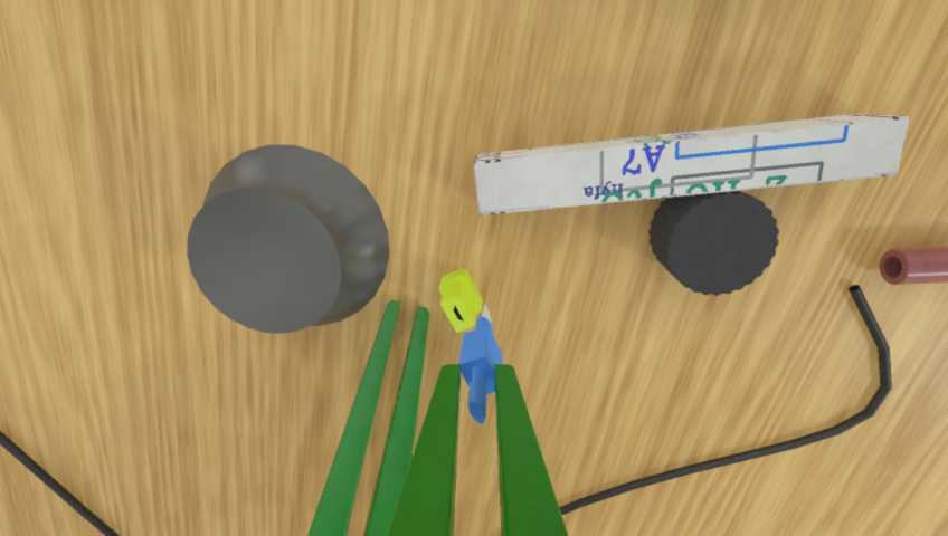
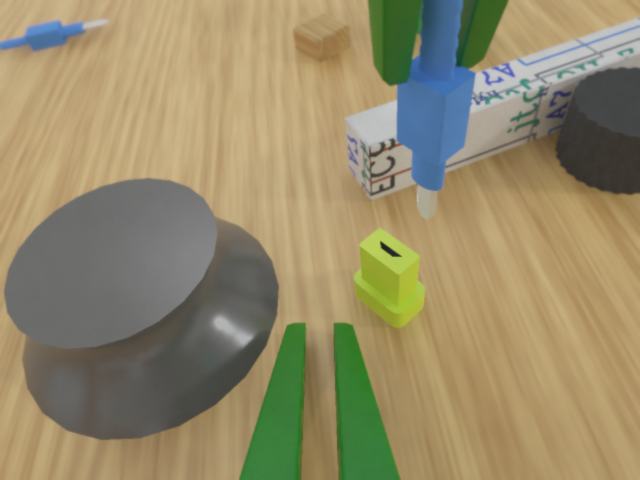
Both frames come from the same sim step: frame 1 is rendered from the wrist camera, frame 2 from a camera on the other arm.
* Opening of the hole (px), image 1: (457, 314)
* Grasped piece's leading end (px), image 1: (486, 308)
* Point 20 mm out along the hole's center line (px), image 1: (452, 342)
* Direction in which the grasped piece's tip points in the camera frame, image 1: [0.06, -0.41, 0.91]
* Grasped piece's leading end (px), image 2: (423, 216)
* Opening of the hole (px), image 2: (388, 250)
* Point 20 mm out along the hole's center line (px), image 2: (389, 189)
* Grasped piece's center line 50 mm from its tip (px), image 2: (441, 8)
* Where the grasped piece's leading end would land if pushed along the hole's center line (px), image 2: (422, 226)
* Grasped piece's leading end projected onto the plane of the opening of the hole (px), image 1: (487, 304)
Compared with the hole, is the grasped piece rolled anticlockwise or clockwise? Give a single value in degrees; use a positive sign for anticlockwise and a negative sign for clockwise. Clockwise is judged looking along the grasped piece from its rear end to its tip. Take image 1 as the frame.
-2.1
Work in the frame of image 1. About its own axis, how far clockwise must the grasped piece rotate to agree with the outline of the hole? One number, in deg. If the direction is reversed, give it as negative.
-2.1
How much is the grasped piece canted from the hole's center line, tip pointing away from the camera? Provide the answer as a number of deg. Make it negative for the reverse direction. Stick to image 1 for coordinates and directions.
-2.5
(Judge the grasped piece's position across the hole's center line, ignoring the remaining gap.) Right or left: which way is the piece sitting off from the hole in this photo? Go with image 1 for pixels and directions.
right
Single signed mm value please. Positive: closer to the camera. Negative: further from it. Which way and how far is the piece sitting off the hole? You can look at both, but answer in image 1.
5.0
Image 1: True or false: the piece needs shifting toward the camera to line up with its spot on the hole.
False
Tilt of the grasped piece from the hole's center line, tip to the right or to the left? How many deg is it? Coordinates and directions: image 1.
Right, 1.1°
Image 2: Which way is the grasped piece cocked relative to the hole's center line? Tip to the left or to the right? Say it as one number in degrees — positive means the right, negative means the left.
0.3
